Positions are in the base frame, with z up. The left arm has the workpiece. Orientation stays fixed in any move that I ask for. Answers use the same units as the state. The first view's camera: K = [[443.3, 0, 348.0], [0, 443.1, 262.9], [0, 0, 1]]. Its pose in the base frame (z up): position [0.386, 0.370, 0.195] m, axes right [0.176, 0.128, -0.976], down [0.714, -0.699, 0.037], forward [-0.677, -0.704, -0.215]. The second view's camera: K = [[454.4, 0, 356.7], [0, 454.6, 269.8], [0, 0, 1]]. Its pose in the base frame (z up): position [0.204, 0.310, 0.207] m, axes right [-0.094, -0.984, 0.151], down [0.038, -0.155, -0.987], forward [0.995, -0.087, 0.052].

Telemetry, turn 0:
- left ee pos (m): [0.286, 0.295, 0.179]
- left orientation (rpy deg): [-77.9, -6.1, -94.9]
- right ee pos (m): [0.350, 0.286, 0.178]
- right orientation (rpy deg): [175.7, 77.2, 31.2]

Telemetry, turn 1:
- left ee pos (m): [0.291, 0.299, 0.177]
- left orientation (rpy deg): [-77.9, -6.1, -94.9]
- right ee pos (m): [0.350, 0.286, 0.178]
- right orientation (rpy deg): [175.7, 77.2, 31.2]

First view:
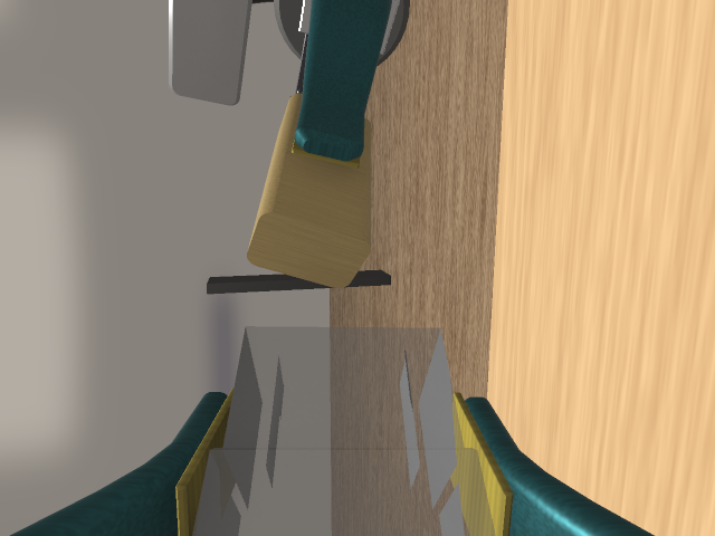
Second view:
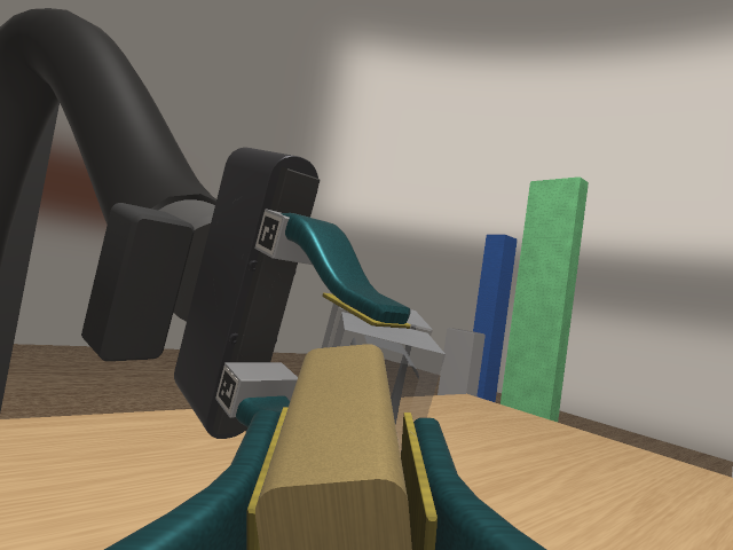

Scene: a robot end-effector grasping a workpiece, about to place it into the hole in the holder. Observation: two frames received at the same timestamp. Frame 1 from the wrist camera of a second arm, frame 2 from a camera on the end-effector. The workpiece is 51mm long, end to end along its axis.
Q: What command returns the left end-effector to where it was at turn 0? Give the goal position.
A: [0.286, 0.295, 0.179]
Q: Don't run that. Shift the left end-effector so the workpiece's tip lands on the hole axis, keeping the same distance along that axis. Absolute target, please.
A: [0.293, 0.287, 0.168]
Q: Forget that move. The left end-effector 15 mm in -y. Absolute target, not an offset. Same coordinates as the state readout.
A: [0.291, 0.284, 0.177]
